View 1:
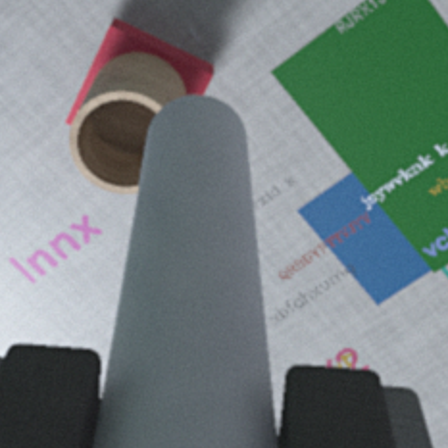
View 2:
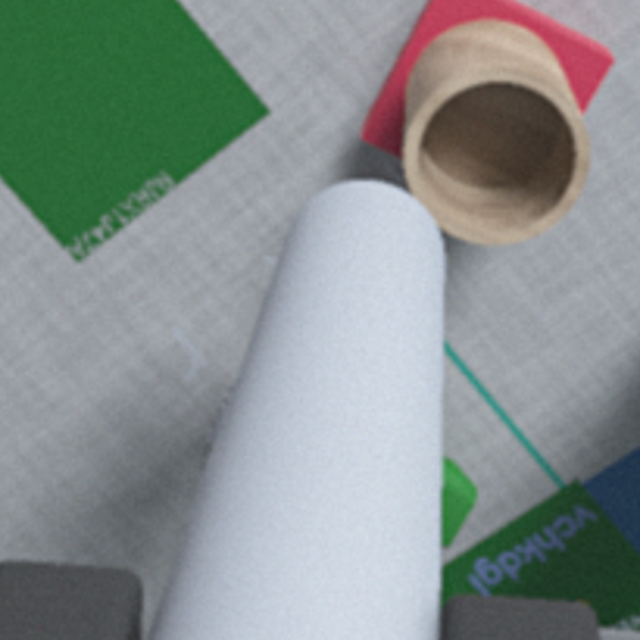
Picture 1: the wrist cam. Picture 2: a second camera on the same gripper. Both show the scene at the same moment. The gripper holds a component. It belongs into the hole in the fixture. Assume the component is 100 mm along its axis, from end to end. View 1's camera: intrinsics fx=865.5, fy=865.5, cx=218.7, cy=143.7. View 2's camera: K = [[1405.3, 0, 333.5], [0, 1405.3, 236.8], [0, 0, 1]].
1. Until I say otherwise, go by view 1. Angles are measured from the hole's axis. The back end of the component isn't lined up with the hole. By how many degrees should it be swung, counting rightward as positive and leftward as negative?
-1.7°
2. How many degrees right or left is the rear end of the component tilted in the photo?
1.7° right.
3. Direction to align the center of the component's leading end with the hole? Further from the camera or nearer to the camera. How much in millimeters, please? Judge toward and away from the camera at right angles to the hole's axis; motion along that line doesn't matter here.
11.7 mm further
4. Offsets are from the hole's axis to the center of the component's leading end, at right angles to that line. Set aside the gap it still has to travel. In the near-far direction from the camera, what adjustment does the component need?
Move it farther from the camera.
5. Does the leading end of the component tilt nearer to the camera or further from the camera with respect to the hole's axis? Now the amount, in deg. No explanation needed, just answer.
0.8° nearer
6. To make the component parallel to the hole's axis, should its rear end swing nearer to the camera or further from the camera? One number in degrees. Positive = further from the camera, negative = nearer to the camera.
-0.8
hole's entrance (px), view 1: (124, 144)
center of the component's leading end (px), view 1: (197, 141)
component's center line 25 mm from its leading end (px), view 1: (195, 195)
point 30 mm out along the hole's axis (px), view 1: (105, 200)
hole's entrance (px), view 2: (496, 158)
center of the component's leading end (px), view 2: (363, 257)
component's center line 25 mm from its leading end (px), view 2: (350, 334)
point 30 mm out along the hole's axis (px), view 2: (511, 232)
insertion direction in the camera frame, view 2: [0.05, -0.34, 0.94]
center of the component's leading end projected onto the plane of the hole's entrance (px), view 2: (368, 211)
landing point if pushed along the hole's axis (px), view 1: (200, 111)
